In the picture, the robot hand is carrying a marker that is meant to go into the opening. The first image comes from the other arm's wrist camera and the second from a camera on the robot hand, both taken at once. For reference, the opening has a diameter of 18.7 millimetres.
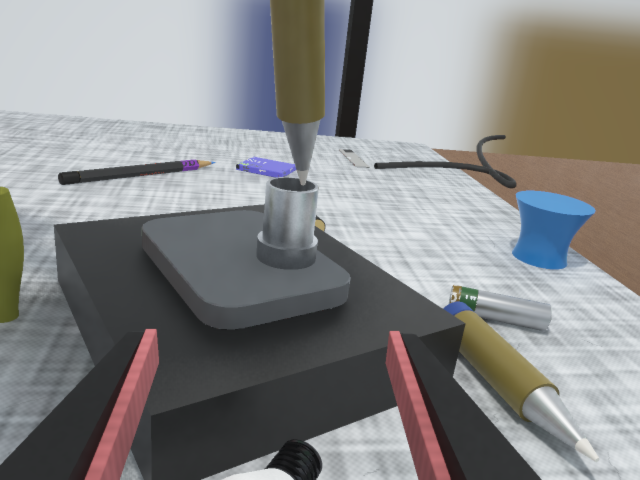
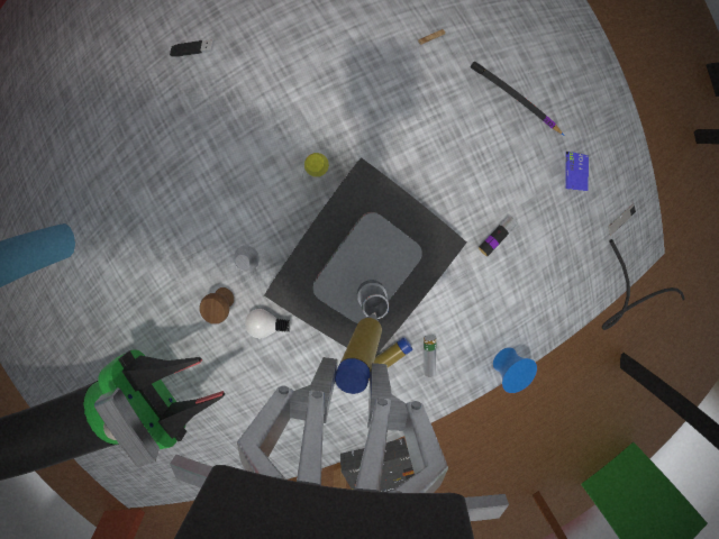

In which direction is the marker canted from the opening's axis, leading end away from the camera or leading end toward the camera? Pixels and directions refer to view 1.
away
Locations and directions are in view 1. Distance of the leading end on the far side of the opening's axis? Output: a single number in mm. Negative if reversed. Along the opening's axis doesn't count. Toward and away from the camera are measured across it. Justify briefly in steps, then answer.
View 1: leading end at (303, 184), opening at (292, 184)
View 2: leading end at (374, 313), opening at (375, 307)
Let g be the gap along the axis, d the offset away from view 1's camera, and s the offset to the right in view 1
s ≈ 4.2 mm
In view 1 it looks 0.4 mm out along the axis: 0.96 g + 0.28 d = 0.4
In view 2 it looks -2.6 mm across the axis (right is positive): 1.0 d + 0.05 s = -2.6
Solving: g = 1.2 mm, d = -2.8 mm
Answer: -2.8
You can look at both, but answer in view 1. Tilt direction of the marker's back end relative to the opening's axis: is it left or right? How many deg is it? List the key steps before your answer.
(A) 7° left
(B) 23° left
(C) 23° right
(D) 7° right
Leading end at (303, 184)
50 mm back along its center line: (299, 60)
If it were straight, that would be at (315, 54)
The difference has a component of 16.1 px left
At about 2.77 px/mm, that's 16.1 / 2.77 = 5.8 mm
Its back end leans asin(5.8 / 50) = 7° that way, so its leading end points right
Answer: A
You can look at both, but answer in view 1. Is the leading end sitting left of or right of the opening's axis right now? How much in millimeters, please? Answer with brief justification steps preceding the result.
Leading end at (303, 184), opening at (292, 184)
Gap along the axis ≈ 1.3 mm
Pushed straight in, it lands at (302, 187)
Its miss has a component of 10.3 px right
Scale that way ≈ 2.45 px/mm
Offset = 10.3 / 2.45 = 4.2 mm
Answer: right, 4.2 mm
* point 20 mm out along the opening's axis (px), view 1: (297, 135)
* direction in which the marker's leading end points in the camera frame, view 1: [0.01, 0.82, 0.58]
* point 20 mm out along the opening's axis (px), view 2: (379, 317)
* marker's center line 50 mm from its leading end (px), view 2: (364, 342)
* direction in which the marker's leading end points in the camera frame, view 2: [0.18, -0.24, 0.95]
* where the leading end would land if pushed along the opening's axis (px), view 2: (374, 313)
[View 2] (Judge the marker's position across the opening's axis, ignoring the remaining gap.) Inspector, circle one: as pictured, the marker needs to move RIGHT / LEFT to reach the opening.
Right
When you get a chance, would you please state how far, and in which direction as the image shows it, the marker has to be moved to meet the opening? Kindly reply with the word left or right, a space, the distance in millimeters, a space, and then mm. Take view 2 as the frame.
right 2.6 mm
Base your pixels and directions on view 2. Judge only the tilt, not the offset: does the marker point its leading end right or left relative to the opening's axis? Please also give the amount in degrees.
right, 14°
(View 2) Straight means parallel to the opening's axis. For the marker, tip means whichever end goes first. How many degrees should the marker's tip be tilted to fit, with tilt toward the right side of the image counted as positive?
-14°
